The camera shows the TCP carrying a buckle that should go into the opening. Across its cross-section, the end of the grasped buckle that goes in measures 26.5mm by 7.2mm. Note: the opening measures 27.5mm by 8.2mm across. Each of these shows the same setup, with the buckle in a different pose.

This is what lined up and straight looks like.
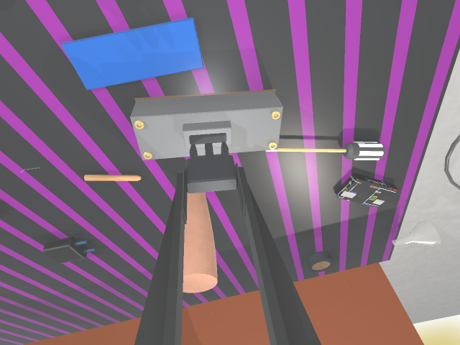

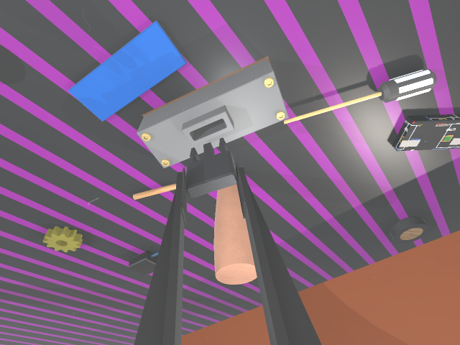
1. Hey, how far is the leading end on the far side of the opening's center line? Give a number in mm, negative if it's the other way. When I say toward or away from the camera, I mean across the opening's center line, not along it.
+6
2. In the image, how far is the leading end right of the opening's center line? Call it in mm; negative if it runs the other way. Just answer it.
+1
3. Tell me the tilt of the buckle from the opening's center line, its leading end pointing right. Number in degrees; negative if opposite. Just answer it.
-4
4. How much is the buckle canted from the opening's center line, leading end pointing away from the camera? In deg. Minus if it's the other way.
-1
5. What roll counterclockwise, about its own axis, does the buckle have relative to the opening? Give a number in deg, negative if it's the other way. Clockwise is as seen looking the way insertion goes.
-6
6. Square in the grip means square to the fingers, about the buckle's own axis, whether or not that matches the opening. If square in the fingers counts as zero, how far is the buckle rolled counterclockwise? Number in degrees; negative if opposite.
+17
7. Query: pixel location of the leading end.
(208, 146)
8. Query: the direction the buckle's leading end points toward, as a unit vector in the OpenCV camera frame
[-0.11, -0.64, 0.76]

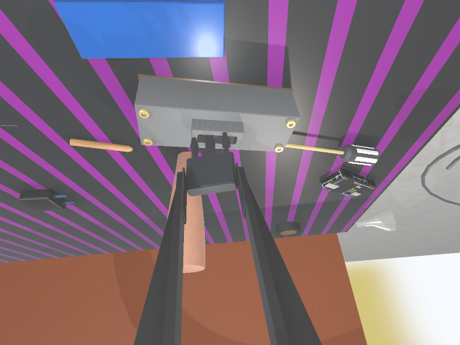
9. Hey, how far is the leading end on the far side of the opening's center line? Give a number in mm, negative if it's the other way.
-2
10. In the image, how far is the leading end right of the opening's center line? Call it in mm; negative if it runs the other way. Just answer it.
-5
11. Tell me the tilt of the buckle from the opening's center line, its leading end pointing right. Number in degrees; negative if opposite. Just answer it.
0
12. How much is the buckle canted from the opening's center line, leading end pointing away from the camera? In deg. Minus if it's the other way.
0
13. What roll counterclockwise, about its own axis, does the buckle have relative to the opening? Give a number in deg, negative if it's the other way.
+19
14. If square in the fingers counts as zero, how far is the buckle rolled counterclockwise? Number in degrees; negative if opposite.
+10
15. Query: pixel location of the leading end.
(210, 138)
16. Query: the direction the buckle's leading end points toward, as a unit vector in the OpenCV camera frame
[-0.07, -0.82, 0.57]

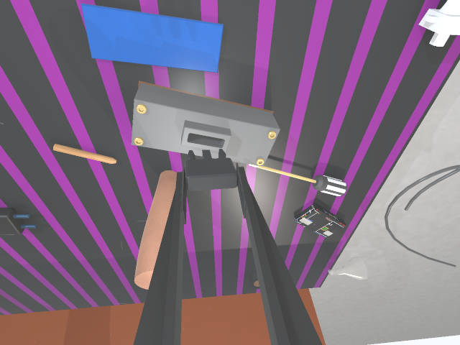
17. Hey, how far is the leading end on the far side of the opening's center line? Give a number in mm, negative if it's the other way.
+3
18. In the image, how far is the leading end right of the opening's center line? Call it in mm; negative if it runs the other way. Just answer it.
-1
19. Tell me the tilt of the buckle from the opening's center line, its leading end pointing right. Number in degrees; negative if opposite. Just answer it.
-4
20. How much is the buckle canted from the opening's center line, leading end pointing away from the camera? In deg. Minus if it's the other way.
+11
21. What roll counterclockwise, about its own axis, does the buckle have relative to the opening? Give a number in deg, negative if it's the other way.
+13
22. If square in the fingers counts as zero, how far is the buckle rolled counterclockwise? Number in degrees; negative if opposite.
-4
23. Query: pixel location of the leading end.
(205, 154)
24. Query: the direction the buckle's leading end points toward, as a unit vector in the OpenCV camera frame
[-0.18, -0.47, 0.87]

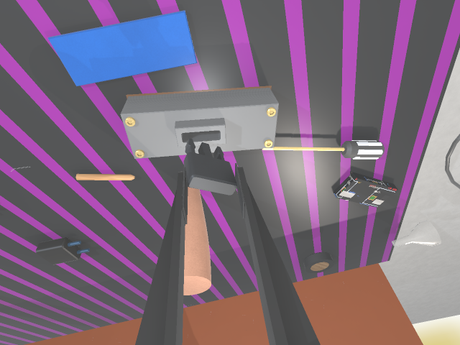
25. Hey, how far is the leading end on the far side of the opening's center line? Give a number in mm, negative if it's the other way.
+4
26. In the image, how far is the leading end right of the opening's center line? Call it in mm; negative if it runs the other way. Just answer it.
+1
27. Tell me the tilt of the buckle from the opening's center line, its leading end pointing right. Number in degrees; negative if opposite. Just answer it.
-7
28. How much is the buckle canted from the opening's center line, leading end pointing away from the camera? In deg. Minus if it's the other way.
-1
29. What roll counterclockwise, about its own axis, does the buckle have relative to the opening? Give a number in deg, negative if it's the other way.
-28
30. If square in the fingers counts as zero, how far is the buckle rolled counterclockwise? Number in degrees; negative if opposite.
-28
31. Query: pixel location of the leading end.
(203, 146)
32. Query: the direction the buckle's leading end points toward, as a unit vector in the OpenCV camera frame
[-0.22, -0.64, 0.74]

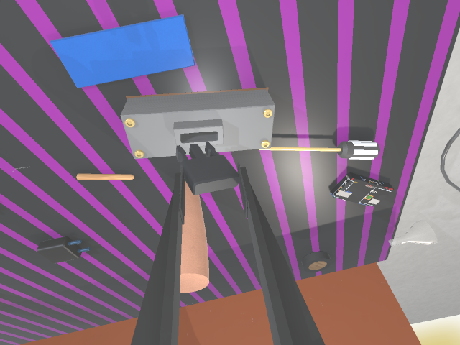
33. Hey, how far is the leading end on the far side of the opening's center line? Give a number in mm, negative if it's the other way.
+1
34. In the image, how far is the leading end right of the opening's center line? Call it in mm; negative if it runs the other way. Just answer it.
-5
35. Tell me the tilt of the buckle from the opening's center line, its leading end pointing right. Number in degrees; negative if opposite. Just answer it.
-21
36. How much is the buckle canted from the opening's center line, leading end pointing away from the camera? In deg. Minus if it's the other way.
-1
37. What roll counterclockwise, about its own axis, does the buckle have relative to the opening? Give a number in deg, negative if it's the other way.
-12
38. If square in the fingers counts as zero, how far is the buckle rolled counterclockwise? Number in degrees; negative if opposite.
-12
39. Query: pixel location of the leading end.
(192, 148)
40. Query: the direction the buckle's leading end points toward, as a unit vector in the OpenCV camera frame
[-0.45, -0.60, 0.66]
